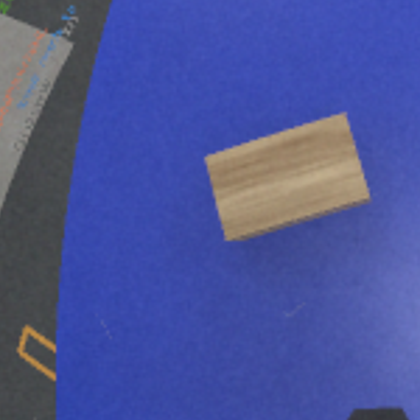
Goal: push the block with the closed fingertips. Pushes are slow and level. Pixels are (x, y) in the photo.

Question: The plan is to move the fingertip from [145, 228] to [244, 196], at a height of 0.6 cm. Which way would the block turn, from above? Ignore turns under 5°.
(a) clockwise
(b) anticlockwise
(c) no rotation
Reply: c
